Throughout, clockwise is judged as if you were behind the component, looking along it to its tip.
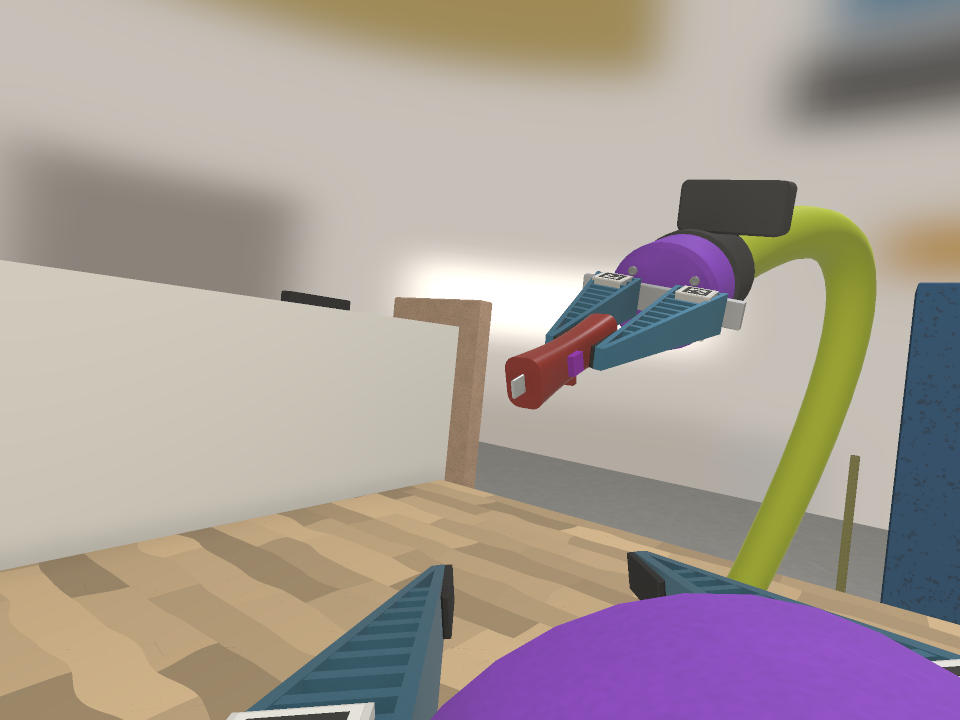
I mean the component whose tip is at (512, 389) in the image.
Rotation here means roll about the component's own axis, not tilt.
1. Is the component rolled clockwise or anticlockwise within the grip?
Clockwise
